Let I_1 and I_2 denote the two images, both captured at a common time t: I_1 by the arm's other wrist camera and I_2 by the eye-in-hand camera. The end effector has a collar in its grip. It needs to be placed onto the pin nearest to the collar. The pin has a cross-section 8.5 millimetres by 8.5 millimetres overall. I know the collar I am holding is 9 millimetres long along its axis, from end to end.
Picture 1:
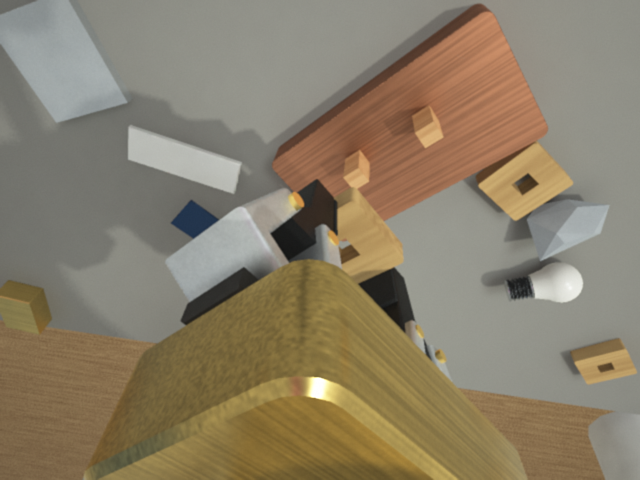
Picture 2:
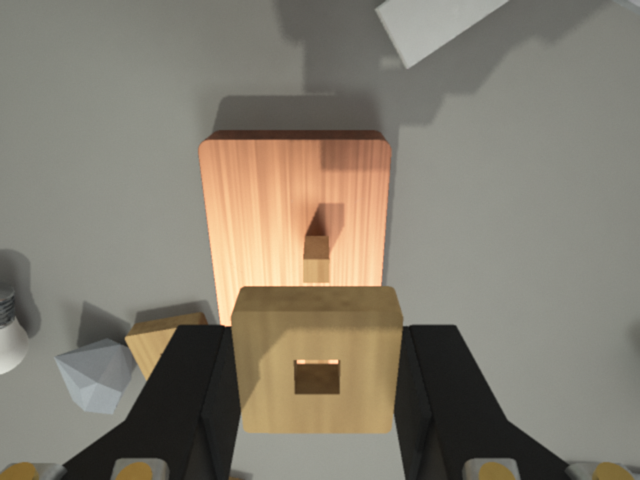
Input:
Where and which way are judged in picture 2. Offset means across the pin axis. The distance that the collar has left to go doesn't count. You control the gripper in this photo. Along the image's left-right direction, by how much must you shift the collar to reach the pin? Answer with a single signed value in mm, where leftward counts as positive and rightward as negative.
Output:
+0.6 mm
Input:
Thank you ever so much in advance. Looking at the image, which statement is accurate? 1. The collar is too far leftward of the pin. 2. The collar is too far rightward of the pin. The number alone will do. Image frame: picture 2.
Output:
2
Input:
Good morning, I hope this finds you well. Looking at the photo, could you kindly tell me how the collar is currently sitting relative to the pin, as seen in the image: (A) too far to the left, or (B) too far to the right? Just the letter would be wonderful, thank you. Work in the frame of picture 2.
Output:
B
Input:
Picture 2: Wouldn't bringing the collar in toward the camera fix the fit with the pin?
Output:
No
